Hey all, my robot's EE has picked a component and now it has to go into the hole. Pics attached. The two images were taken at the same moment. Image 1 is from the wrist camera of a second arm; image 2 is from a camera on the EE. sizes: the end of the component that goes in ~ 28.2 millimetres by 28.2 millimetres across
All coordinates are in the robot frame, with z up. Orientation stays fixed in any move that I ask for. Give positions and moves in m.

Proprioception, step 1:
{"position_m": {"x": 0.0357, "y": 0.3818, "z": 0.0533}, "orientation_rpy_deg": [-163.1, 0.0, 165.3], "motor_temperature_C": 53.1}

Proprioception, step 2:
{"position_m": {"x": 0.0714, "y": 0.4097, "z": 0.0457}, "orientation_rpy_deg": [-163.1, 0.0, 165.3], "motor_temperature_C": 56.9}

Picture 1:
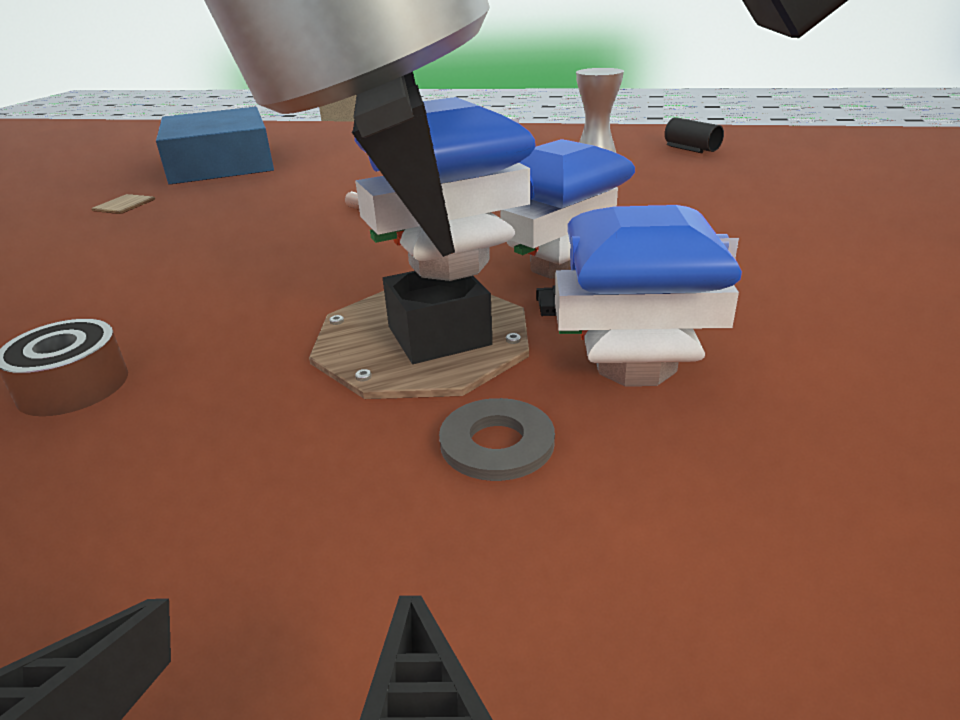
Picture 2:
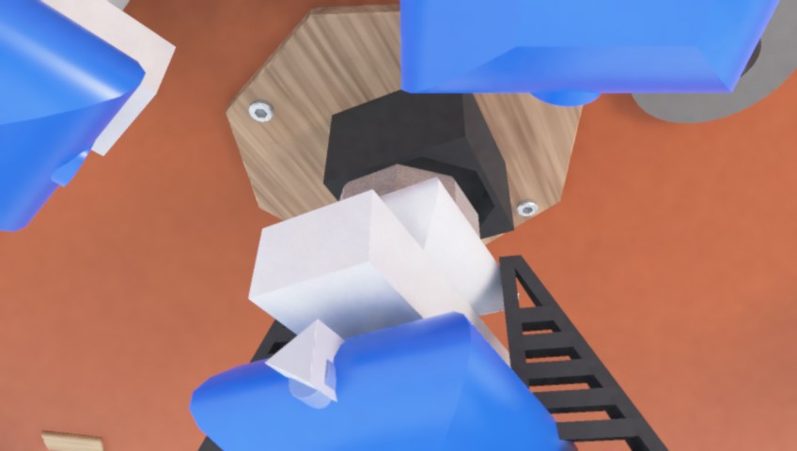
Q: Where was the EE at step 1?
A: {"x": 0.0357, "y": 0.3818, "z": 0.0533}
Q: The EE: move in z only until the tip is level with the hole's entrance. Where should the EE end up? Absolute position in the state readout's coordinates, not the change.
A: {"x": 0.0714, "y": 0.4097, "z": 0.0394}
